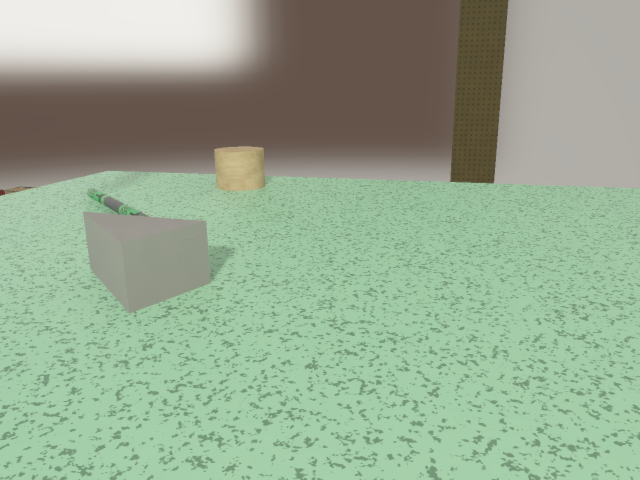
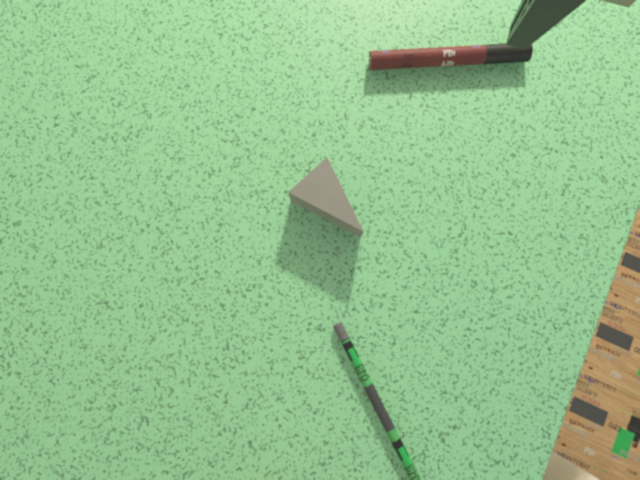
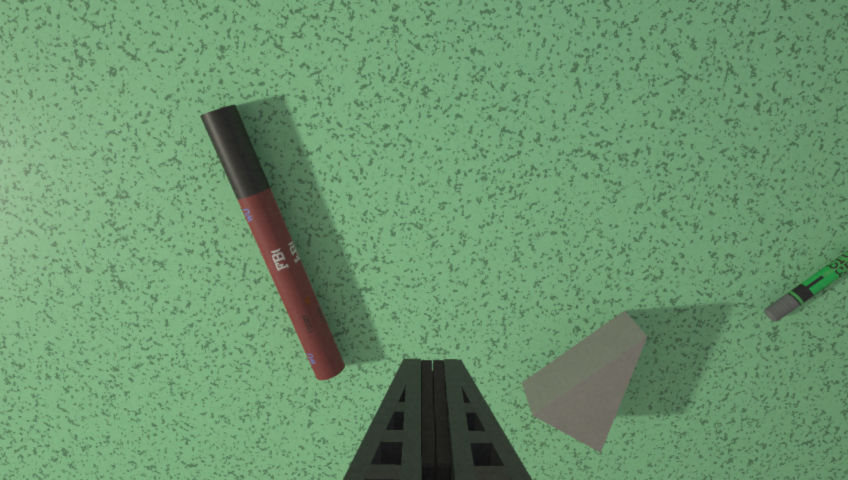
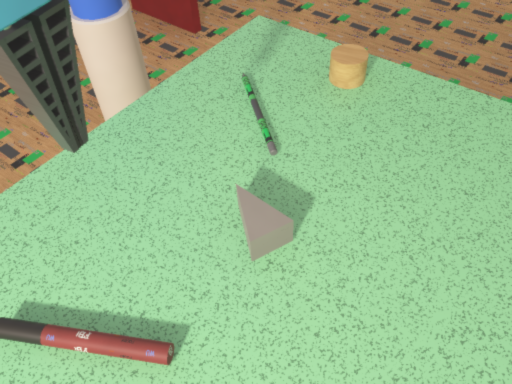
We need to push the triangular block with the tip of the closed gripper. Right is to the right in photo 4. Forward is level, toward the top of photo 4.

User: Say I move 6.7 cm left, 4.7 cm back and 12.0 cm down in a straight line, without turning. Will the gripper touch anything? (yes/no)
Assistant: no
